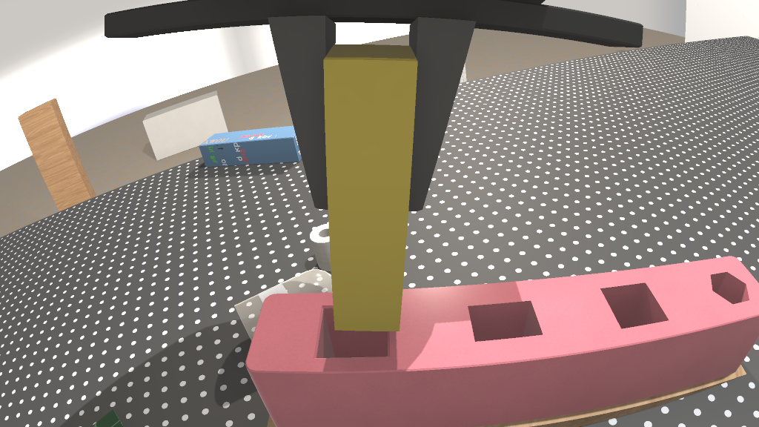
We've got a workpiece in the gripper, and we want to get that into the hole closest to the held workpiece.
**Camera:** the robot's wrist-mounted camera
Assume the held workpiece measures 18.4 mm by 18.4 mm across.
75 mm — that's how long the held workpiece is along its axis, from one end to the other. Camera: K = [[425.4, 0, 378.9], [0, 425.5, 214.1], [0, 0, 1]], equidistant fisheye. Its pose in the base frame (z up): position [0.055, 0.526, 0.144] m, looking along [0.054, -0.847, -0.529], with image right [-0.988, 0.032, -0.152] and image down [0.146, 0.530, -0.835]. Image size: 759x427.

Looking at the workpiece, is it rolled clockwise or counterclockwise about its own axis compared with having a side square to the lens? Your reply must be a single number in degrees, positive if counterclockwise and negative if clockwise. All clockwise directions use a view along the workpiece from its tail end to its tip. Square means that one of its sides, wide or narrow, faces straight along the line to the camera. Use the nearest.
-1
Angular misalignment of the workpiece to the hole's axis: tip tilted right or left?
left
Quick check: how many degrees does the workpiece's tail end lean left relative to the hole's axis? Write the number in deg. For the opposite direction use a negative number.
-6
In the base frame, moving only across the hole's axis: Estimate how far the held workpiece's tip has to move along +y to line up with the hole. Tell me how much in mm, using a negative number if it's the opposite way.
2.9
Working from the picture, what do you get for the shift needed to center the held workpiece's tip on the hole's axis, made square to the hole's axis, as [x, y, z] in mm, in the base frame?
[4.9, 2.9, 0.4]
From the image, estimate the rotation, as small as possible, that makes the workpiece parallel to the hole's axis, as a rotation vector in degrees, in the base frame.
[-1, 6, 0]
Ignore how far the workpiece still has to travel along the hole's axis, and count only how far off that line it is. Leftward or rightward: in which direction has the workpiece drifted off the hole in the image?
Rightward
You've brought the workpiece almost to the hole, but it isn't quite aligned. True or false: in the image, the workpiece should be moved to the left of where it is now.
True
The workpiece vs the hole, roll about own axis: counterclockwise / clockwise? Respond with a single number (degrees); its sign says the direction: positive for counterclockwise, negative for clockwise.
1
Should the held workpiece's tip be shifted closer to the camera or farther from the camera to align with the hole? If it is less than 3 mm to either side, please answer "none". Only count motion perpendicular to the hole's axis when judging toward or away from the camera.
none
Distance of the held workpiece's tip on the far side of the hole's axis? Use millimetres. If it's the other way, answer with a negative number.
2.3
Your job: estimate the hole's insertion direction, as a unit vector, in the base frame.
[0.08, 0.00, -1.00]
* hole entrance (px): [353, 329]
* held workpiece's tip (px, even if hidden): [367, 309]
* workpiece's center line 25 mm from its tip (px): [368, 242]
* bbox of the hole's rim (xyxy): [315, 304, 387, 356]
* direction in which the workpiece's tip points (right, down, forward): [-0.02, 0.85, 0.52]
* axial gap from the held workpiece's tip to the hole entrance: 5.4 mm
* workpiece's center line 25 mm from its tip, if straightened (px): [359, 243]
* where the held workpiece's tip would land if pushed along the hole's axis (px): [369, 321]
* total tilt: 6°
